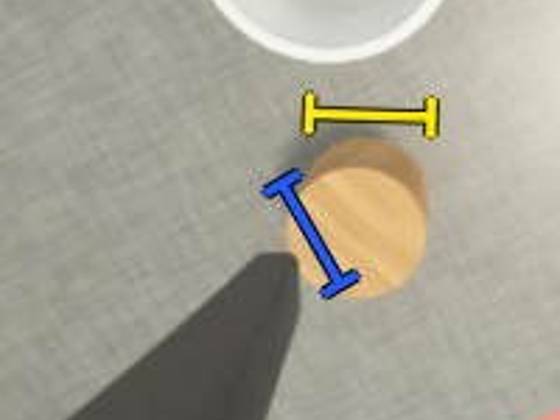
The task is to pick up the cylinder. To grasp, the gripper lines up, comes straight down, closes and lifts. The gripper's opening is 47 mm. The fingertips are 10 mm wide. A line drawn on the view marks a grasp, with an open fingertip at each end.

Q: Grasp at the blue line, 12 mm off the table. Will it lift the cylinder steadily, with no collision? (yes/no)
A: no
